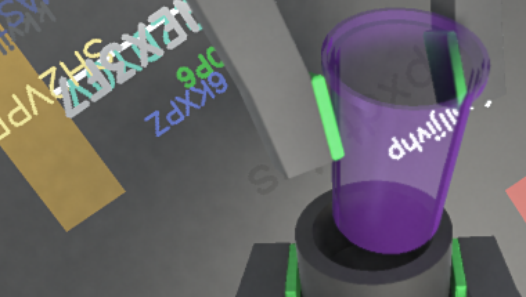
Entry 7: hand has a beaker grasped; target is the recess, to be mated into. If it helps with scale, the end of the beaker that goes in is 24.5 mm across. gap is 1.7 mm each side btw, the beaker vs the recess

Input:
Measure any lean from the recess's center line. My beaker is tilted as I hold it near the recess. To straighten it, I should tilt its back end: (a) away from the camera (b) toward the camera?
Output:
a
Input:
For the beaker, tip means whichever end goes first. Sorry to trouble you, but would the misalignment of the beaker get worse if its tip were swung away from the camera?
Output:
Yes
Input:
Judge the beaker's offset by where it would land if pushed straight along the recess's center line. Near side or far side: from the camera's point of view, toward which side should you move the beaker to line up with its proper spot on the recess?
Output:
Near side
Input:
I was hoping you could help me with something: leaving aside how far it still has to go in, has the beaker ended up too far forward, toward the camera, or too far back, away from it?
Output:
back
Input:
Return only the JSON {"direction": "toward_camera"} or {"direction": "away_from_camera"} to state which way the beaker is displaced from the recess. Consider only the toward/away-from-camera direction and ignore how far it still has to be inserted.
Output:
{"direction": "away_from_camera"}
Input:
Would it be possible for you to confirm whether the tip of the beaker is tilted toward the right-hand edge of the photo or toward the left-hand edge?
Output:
It is tilted toward the left-hand edge.
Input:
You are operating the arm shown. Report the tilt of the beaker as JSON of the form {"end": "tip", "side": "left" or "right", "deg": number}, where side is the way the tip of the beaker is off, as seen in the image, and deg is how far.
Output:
{"end": "tip", "side": "left", "deg": 5}
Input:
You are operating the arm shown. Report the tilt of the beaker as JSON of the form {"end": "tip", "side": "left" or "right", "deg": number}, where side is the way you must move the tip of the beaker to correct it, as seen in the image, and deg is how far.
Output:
{"end": "tip", "side": "right", "deg": 5}
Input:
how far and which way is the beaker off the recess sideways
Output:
3 mm right
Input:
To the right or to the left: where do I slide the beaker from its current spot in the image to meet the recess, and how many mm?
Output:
To the left, 3 mm
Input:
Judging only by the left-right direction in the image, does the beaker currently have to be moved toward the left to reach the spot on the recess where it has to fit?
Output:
Yes
